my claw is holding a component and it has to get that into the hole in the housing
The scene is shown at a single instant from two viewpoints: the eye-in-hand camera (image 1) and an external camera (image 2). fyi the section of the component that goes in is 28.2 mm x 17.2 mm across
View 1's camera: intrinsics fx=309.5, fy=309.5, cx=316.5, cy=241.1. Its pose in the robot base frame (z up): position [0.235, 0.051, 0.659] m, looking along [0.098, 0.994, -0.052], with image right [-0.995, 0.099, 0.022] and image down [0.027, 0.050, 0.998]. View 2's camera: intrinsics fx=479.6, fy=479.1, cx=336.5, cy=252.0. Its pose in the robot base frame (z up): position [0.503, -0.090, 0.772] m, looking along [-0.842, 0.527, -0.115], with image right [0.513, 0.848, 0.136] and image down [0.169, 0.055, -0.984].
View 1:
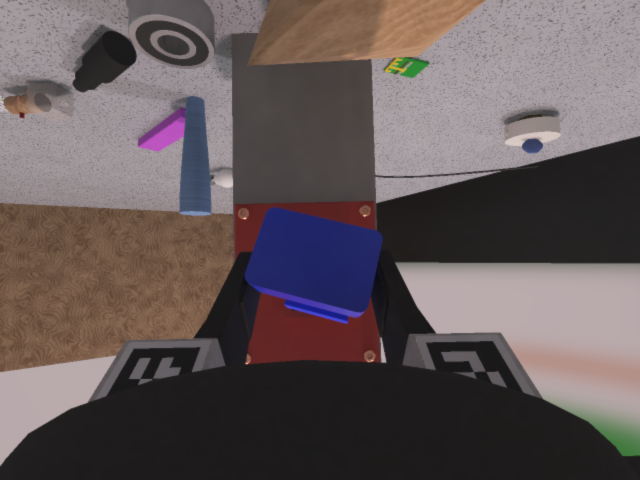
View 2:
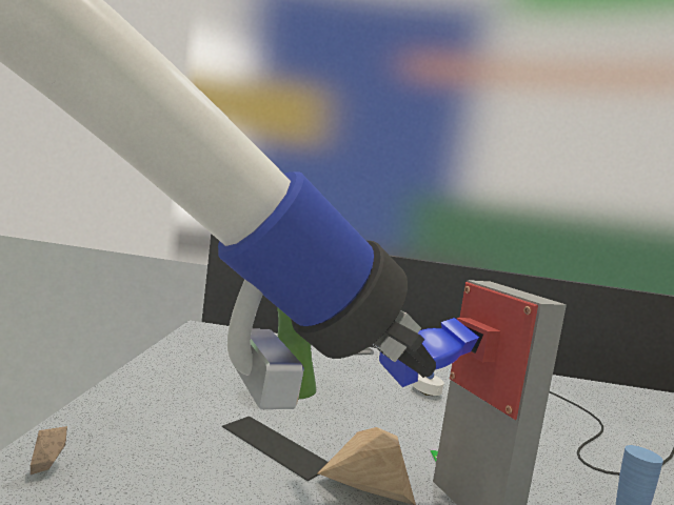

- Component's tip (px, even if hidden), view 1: (321, 297)
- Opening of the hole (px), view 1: (320, 291)
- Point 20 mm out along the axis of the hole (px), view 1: (320, 296)
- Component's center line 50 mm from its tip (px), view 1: (317, 273)
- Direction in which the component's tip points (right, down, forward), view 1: [0.04, 0.33, 0.94]
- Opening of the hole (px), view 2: (469, 339)
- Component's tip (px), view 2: (465, 336)
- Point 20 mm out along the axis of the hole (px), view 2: (449, 339)
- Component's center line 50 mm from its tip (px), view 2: (413, 355)
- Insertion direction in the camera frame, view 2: [0.89, 0.07, 0.45]
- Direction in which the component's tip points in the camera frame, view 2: [0.88, -0.21, 0.42]
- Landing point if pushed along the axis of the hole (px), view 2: (469, 336)
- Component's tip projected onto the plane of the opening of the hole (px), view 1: (321, 296)
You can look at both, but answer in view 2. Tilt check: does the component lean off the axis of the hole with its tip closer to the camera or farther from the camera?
Closer
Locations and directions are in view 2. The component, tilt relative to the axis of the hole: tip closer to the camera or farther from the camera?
Closer
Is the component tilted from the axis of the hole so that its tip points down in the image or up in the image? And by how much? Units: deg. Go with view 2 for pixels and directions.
Up, 16°
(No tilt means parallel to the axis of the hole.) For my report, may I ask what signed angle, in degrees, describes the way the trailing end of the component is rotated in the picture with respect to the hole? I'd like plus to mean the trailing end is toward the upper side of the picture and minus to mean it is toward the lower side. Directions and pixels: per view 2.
-16°
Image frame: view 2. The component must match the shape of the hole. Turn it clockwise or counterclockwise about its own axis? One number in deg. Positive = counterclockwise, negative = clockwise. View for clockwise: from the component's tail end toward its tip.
+16
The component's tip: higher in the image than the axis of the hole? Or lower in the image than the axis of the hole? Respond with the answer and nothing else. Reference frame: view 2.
Higher
